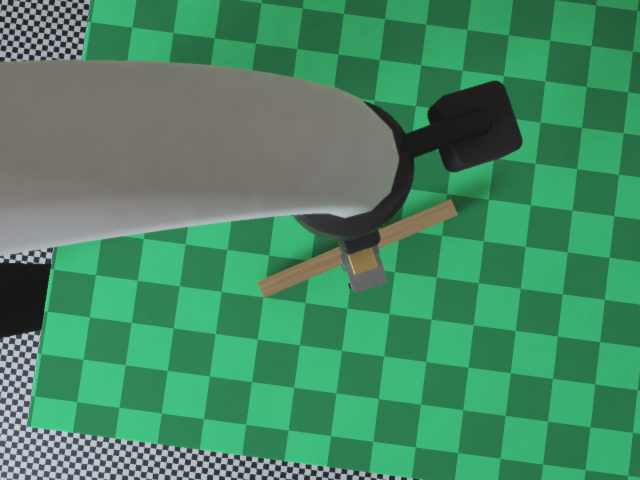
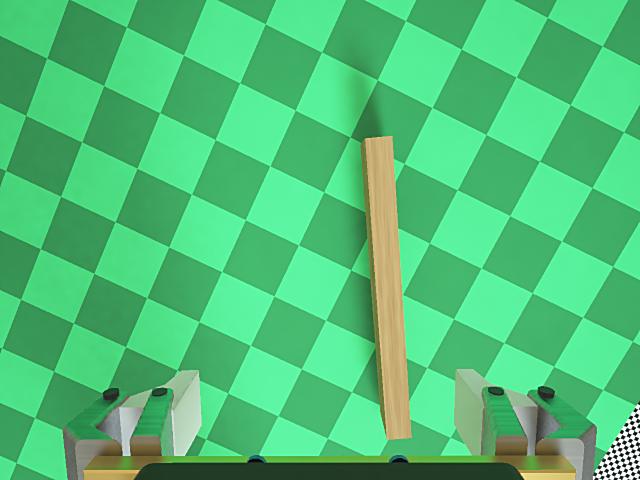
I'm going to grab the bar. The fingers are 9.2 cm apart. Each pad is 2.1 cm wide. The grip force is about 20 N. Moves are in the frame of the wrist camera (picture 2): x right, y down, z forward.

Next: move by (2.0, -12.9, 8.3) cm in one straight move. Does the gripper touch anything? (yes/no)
no

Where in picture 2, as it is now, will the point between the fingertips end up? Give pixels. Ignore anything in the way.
(358, 115)

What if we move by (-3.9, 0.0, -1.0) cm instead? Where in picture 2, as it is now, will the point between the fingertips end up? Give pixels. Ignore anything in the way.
(210, 410)

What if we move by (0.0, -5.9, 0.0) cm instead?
(326, 235)

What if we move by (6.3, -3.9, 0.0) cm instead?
(502, 290)

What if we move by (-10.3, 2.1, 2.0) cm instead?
(77, 428)
